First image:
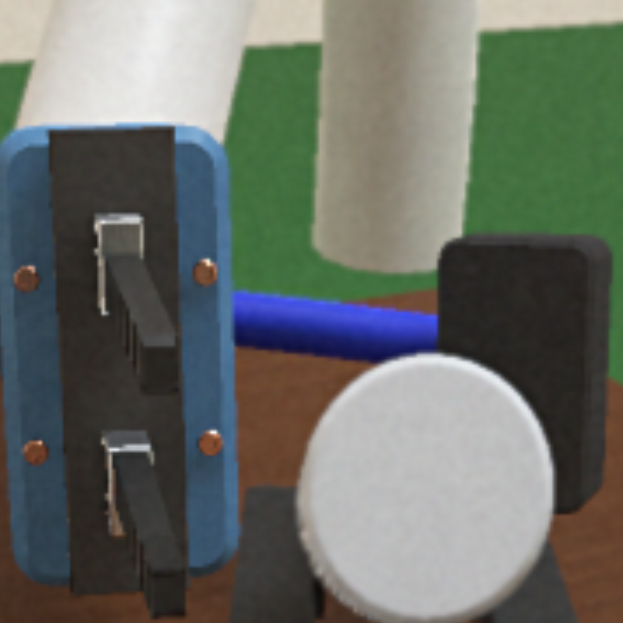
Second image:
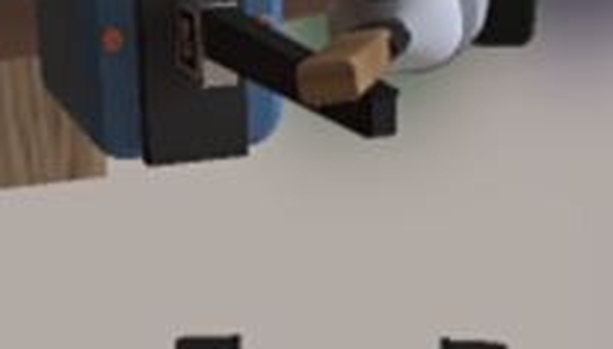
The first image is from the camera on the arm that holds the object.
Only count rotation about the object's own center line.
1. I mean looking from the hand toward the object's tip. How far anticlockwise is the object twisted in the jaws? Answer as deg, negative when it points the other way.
-10
